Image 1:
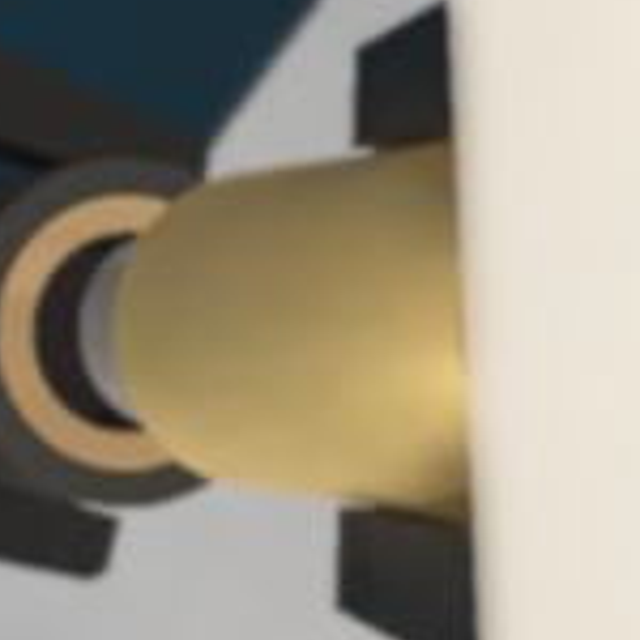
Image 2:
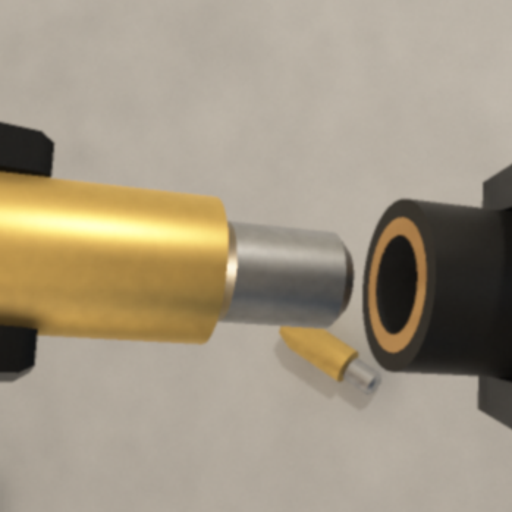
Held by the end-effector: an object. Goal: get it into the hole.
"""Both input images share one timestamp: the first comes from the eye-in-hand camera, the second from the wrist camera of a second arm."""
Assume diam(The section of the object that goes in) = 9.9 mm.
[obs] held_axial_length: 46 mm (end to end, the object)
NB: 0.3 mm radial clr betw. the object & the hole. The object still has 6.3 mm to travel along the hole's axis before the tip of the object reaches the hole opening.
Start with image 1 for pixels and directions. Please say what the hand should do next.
It's lined up and straight, so push it straight in.
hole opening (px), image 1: [128, 332]
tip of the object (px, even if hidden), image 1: [166, 329]
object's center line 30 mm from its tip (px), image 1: [400, 328]
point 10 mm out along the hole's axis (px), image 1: [190, 332]
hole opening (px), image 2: [396, 284]
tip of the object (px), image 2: [341, 281]
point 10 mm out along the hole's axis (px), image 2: [306, 276]
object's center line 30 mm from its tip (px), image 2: [36, 255]
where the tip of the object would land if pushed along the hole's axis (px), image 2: [396, 285]
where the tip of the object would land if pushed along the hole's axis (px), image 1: [128, 329]
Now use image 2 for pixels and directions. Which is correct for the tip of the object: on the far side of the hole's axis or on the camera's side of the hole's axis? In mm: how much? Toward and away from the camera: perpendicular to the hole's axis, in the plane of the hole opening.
0 mm
